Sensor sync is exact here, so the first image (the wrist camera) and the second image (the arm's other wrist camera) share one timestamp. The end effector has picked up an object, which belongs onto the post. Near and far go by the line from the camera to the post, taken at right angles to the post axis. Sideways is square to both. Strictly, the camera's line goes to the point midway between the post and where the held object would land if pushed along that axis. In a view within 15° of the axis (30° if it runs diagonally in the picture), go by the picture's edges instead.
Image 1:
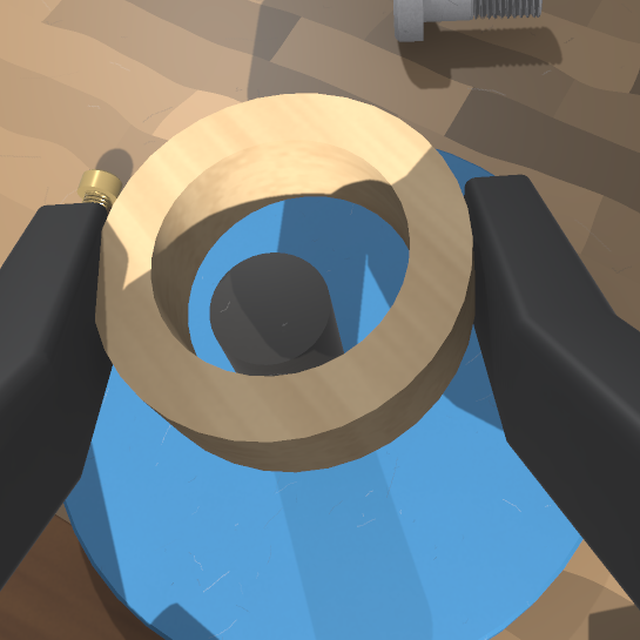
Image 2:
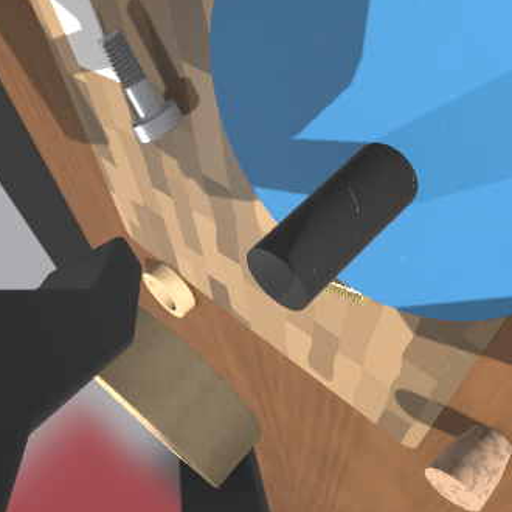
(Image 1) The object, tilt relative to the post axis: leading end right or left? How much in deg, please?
4 degrees right

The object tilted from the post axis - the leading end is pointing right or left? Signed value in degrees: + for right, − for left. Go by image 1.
4

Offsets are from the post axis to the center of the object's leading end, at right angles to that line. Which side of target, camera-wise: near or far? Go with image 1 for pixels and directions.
Near.

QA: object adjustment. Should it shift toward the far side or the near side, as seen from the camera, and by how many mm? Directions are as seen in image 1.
Far side, 16.6 mm

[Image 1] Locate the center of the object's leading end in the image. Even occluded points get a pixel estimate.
[302, 298]

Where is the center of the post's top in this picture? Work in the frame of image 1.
[269, 306]

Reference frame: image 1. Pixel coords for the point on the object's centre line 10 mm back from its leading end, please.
[283, 259]

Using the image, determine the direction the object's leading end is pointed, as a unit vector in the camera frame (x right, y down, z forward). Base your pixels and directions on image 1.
[0.12, 0.48, 0.87]

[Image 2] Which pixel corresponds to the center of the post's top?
[275, 280]

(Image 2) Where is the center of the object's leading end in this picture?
[182, 366]

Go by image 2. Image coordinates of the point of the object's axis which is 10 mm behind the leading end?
[145, 405]

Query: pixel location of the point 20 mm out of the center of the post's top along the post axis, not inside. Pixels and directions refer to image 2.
[217, 336]

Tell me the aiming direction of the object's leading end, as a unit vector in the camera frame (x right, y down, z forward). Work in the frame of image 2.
[0.66, -0.72, 0.21]

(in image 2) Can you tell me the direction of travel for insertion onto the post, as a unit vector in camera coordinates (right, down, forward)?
[0.70, -0.67, 0.25]

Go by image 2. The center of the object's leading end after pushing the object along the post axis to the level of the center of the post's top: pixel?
[300, 254]

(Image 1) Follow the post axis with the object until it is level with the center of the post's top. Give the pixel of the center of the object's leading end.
[332, 392]

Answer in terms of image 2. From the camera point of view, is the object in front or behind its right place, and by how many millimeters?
In front, 17.1 mm
